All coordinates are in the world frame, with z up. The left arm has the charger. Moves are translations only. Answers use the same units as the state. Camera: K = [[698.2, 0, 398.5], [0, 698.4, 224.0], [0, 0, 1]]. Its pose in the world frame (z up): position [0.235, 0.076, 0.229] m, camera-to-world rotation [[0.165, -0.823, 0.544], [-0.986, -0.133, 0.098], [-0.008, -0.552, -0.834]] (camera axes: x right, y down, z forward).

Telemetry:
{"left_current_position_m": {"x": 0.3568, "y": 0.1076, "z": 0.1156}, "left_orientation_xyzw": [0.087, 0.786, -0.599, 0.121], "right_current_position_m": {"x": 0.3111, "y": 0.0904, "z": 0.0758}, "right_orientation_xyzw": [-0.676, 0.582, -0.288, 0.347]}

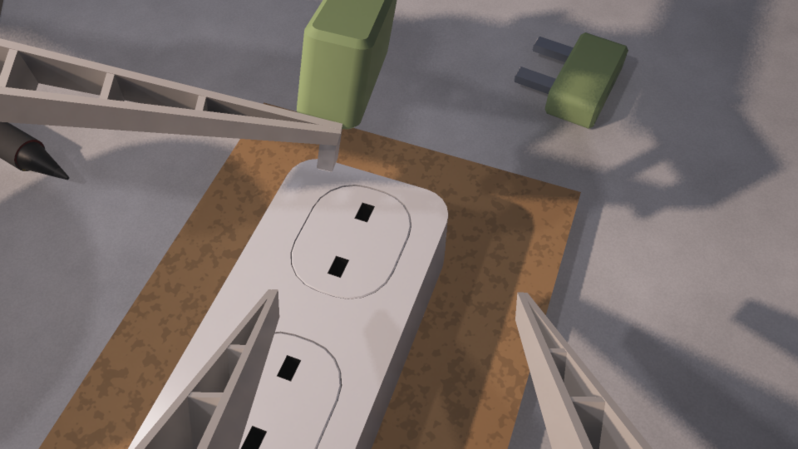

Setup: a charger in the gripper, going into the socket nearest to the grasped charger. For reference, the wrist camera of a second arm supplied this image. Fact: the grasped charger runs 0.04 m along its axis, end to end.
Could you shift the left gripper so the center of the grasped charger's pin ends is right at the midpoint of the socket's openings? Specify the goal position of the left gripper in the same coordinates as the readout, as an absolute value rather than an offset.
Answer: {"x": 0.3572, "y": 0.1067, "z": 0.0674}
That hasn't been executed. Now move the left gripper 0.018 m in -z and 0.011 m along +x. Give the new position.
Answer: {"x": 0.3678, "y": 0.1076, "z": 0.0976}
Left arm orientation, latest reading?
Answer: [0.087, 0.786, -0.599, 0.121]
